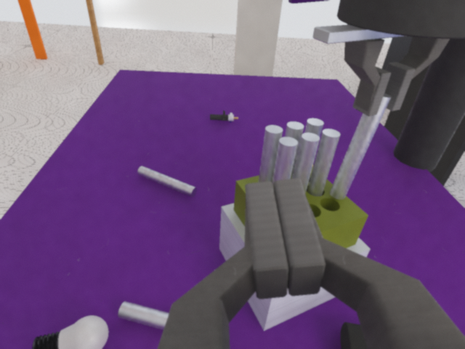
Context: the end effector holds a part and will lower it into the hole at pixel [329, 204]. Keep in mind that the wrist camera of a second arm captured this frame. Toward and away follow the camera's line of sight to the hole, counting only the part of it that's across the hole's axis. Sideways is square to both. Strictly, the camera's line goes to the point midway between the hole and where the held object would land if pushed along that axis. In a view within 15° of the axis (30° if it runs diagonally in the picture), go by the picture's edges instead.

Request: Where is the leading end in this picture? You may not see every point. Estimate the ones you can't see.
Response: (337, 194)

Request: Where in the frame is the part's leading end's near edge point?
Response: (336, 198)

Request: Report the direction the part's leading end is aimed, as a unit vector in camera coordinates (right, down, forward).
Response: [-0.17, 0.83, 0.54]

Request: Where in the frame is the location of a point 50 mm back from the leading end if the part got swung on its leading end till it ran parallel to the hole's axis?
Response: (354, 144)

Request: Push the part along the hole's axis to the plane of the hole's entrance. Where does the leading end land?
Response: (336, 195)

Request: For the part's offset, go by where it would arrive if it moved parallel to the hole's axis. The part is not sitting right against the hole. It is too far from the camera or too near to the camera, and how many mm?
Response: Too far from the camera, by 14.6 mm.

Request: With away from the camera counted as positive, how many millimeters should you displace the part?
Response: -14.6 mm

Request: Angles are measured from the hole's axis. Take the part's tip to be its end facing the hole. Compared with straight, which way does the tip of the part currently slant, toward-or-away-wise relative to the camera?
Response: Toward the camera

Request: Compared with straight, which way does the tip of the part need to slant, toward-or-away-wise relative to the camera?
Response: Away from the camera

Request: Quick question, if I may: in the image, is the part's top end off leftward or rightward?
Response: It is off 4° rightward.

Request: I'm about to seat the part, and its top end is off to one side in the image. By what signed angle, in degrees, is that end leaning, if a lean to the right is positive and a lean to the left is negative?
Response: 4°
